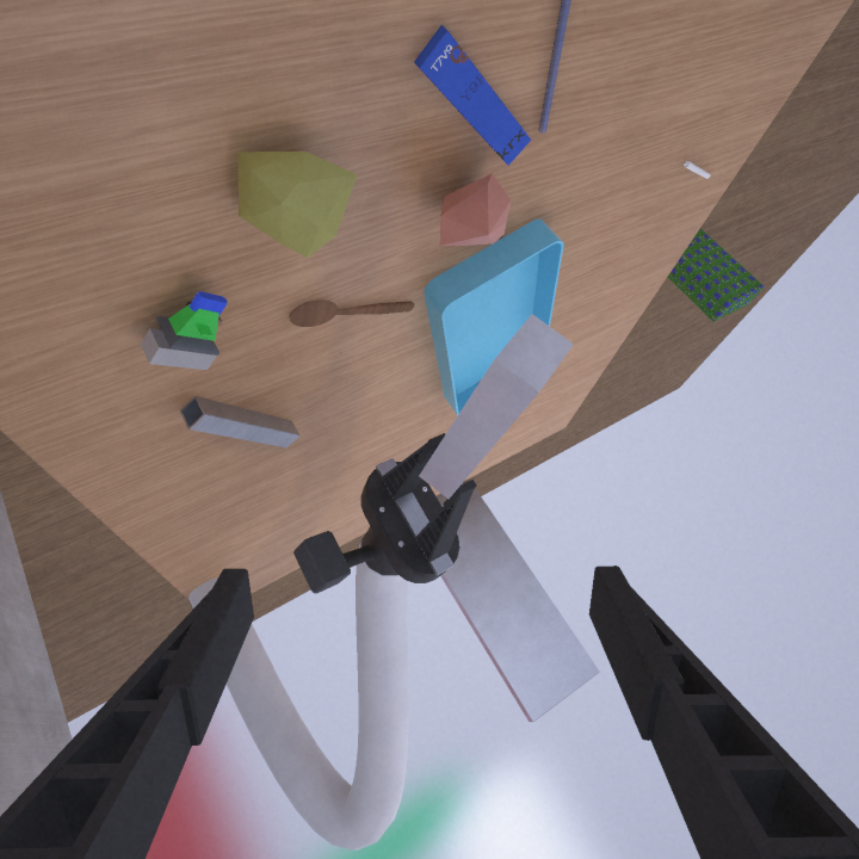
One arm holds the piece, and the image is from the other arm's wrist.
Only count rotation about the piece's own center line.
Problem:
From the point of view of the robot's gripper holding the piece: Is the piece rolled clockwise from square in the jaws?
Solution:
Yes
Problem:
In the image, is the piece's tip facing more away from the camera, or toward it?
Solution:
Toward
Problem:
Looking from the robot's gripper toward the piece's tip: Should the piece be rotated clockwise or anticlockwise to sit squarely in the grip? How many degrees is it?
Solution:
Anticlockwise, 24 degrees
